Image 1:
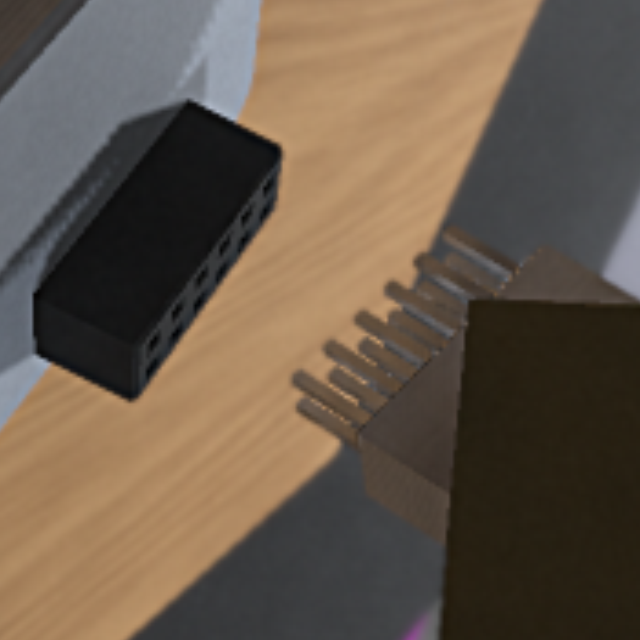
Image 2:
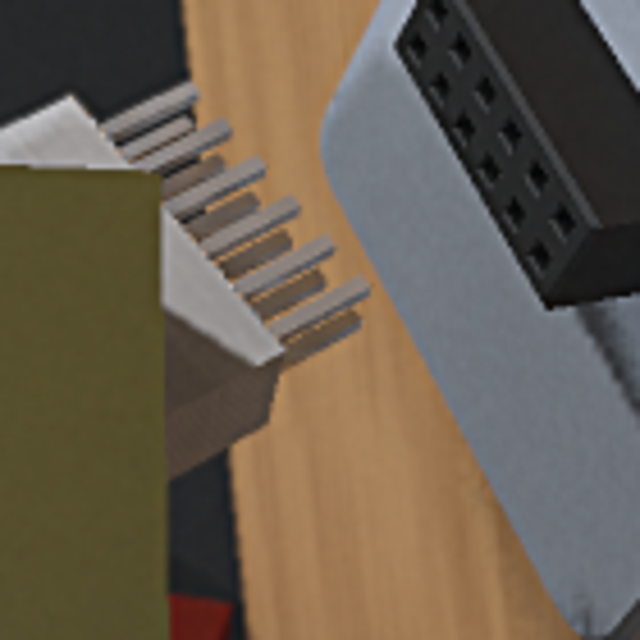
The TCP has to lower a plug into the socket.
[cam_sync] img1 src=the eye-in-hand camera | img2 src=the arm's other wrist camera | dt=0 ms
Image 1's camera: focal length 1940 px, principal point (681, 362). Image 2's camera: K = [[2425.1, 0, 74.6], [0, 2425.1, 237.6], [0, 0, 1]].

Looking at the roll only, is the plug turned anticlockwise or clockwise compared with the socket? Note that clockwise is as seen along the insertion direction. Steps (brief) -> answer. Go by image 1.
Across its tip, its midline runs from (293, 394) to (451, 241)
Matched to the socket, that would run from (293, 392) to (451, 244)
So it's rolled about 2° anticlockwise
Answer: anticlockwise

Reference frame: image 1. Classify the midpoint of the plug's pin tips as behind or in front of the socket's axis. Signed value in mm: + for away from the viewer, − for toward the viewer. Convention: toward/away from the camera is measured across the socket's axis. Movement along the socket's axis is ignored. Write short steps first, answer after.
Image 1: tip at (375, 315), socket at (212, 273)
Image 2: tip at (274, 202), socket at (486, 131)
Let g be the gap along the axis, d the offset away from image 1's camera, and s the offset downward in image 1
s ≈ -2.7 mm
In image 1 it looks 12.2 mm out along the axis: 0.97 g + 0.24 d = 12.2
In image 2 it looks 2.5 mm across the axis (down is positive): -0.93 d + 0.37 s = 2.5
Solving: g = 13.5 mm, d = -3.8 mm
Answer: -3.8

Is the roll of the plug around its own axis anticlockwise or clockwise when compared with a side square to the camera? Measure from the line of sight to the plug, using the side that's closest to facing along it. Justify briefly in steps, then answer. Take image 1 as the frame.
Across its tip, its midline runs from (293, 394) to (451, 241)
Square to the camera, that would run from (309, 418) to (440, 213)
So it's rolled about 28° clockwise
Answer: clockwise

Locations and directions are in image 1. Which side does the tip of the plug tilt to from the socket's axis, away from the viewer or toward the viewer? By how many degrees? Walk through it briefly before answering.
If it were straight, the plug would be seen about 81° from end-on
It's seen about 64° from end-on
Its rear end leans 81 - 64 = 17° toward the viewer, so its tip points away from the viewer
Answer: 17 degrees away

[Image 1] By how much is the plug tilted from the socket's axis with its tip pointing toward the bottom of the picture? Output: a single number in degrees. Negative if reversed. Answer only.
-5

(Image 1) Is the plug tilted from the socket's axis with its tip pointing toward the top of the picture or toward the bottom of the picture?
up
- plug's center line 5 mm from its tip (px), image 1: (426, 347)
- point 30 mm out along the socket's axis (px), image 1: (554, 445)
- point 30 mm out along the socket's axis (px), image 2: (53, 192)
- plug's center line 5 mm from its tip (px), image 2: (208, 237)
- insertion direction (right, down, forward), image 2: [0.90, -0.13, 0.41]
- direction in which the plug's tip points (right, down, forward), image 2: [0.83, -0.42, 0.36]
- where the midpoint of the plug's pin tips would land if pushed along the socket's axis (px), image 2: (456, 175)
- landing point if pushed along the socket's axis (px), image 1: (217, 236)

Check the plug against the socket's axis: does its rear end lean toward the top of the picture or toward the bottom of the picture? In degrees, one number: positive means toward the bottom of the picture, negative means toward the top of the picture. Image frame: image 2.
17

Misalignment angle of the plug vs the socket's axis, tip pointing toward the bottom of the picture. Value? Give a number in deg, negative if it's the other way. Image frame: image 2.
-17
